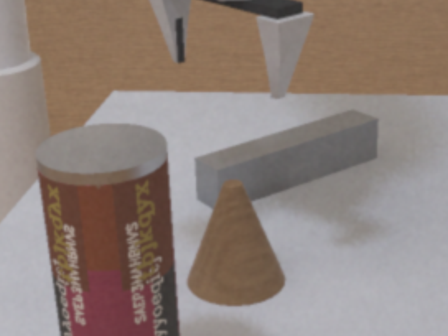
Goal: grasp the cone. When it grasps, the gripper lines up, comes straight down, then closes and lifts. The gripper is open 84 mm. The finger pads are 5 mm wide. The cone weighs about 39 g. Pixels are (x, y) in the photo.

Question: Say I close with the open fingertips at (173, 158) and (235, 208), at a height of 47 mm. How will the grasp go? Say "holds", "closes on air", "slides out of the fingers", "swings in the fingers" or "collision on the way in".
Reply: collision on the way in
